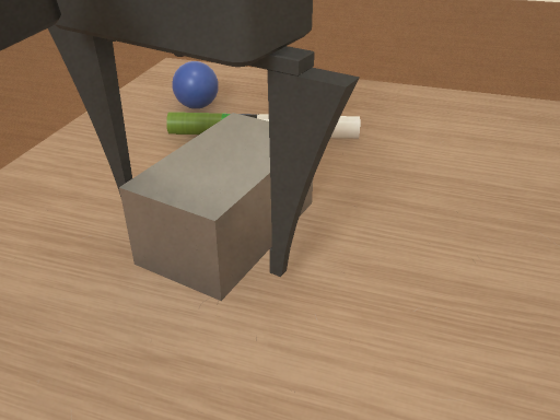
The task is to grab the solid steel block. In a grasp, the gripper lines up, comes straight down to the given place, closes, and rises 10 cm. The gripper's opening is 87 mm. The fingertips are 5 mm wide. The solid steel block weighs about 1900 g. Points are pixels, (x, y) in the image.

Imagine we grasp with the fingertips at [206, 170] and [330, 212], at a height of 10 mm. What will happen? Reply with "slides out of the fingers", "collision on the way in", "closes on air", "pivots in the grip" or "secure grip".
pivots in the grip
